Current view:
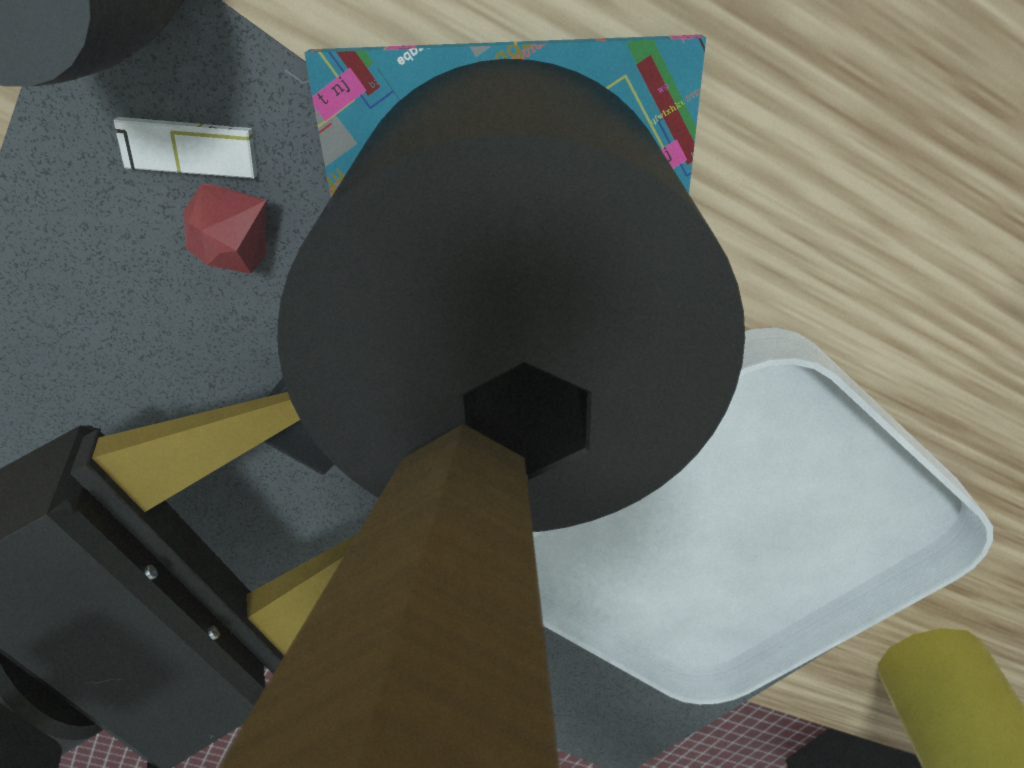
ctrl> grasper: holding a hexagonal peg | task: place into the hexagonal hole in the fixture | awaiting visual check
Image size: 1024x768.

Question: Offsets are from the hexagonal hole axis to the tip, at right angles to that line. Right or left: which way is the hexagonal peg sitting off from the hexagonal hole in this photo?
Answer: left

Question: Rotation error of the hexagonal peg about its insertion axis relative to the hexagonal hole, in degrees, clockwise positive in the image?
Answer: +2

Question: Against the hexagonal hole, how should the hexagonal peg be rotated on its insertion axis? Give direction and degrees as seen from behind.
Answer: Anticlockwise 2°

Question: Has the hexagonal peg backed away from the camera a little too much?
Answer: Yes

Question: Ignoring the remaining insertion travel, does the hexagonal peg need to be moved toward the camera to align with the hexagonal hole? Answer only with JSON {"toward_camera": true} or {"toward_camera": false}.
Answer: {"toward_camera": true}

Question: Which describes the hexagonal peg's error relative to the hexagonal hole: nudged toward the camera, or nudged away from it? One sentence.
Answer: It's nudged away from the camera.

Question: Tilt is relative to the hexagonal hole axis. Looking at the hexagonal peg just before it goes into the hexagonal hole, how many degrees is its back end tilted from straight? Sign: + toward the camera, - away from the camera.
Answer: +26°

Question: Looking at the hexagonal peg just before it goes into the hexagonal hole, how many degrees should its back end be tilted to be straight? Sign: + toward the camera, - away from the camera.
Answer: -26°

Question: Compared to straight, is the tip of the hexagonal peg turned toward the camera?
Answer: No
